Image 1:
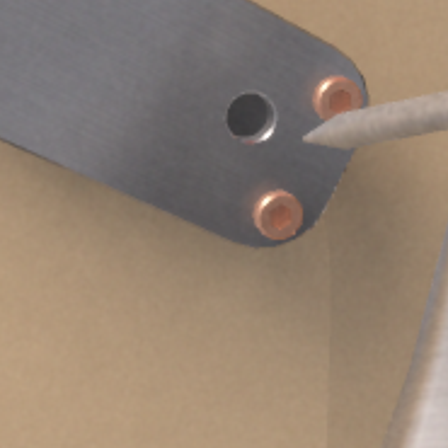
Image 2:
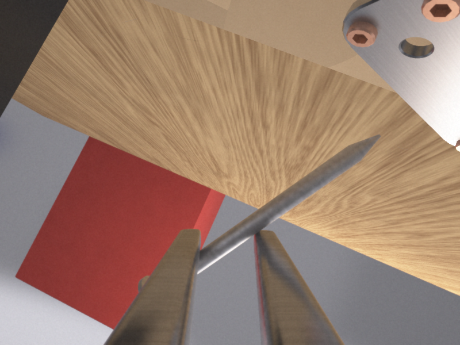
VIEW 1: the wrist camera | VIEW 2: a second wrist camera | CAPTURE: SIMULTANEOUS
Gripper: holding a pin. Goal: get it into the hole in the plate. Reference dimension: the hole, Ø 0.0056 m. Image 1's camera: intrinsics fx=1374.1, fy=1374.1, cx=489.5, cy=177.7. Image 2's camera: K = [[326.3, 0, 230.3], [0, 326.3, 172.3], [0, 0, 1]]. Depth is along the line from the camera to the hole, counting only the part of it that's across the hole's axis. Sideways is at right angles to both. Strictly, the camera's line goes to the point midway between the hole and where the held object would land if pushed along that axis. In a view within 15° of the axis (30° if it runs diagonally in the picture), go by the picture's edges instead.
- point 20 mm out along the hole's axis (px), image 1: (304, 148)
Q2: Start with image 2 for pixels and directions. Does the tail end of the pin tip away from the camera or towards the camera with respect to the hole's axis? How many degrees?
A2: 5° away
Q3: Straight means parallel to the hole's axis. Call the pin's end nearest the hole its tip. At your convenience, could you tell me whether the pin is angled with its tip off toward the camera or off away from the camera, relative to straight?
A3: Toward
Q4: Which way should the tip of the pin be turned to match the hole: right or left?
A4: Left
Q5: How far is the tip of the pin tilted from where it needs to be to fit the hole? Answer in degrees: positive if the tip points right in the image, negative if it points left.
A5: +34°
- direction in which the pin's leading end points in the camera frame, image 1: [-0.81, 0.13, 0.58]
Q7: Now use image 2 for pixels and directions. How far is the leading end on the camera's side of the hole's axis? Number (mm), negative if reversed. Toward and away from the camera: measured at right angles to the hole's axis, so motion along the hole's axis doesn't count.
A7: -1
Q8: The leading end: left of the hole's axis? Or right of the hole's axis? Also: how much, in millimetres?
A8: 1 mm left
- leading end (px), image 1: (304, 139)
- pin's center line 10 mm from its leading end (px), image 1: (377, 124)
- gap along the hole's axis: 19 mm
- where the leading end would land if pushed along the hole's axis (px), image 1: (253, 110)
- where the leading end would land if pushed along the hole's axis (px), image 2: (412, 49)
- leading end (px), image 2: (379, 135)
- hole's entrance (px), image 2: (415, 48)
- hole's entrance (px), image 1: (251, 117)
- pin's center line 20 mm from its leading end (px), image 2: (291, 197)
